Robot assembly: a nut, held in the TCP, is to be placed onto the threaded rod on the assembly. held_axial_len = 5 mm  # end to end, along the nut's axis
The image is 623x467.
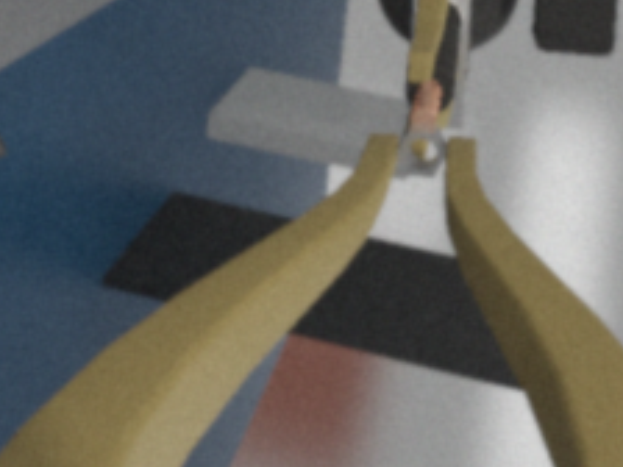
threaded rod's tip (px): [423, 120]
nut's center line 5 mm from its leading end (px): [421, 154]
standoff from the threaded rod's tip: 1.3 mm
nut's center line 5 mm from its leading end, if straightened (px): [422, 154]
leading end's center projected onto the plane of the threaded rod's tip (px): [424, 142]

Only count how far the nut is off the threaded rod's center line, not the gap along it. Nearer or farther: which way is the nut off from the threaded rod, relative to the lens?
Farther

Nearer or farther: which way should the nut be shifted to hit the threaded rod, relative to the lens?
Nearer

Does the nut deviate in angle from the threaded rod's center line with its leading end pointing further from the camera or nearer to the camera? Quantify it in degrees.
Can't tell exactly from this view: somewhere between 16° nearer and 13° further. I'd look again from closer, or from another side.

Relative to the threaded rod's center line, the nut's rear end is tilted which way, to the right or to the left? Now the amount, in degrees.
Hard to tell from this view: somewhere between 10° left and 19° right. A closer look or another angle would help.
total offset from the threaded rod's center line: 4.9 mm
